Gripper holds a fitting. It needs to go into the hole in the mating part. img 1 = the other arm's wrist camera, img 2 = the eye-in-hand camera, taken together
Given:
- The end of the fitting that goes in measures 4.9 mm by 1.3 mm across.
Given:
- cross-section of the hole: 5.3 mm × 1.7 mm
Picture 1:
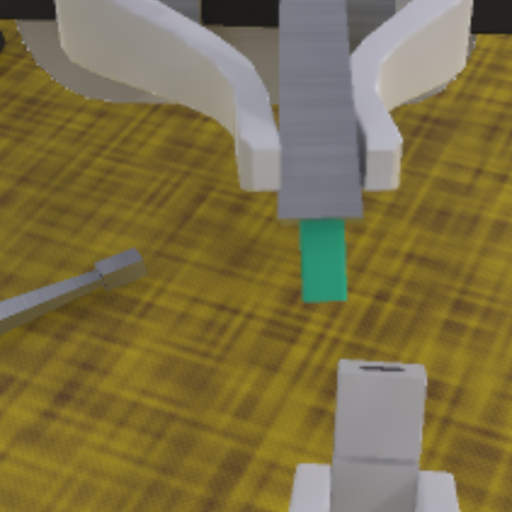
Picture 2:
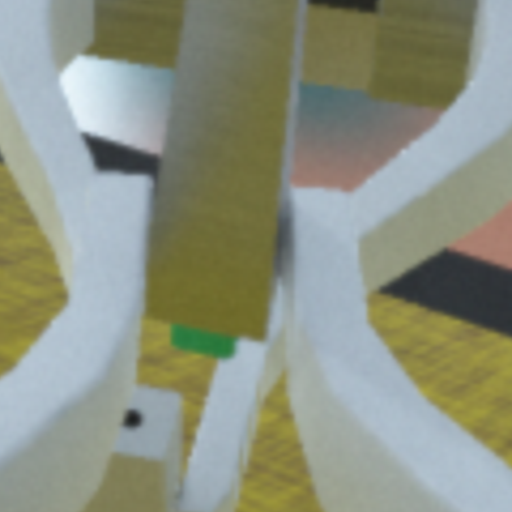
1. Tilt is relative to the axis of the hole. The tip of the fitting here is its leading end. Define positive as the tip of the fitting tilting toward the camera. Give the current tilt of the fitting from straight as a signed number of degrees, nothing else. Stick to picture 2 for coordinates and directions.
-13
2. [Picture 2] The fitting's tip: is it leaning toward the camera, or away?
away
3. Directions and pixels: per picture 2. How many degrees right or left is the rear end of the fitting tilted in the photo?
3° right.
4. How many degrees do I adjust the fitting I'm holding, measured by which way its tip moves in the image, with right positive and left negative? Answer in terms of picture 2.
3°
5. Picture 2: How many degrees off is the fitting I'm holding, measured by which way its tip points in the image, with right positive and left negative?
-3°
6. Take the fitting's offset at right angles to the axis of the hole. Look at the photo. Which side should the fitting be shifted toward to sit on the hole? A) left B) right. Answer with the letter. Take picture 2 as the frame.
A
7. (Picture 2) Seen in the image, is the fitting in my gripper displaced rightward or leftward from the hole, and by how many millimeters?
Rightward, 7 mm
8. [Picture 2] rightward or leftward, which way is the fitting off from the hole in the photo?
rightward
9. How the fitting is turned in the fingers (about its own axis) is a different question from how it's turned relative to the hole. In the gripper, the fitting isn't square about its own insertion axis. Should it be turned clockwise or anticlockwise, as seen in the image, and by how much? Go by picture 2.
anticlockwise, 10°
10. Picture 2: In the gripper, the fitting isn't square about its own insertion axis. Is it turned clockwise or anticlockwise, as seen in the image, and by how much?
clockwise, 10°
